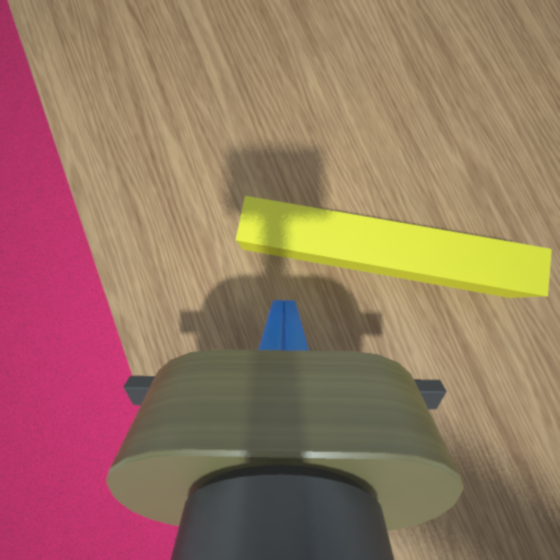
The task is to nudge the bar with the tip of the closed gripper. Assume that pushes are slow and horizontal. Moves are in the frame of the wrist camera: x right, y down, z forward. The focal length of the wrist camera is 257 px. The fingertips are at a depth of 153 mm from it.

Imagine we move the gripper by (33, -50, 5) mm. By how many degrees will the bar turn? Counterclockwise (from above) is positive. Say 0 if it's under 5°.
-17

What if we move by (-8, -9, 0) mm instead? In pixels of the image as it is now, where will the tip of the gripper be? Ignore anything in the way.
(270, 287)

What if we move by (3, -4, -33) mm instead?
(292, 300)
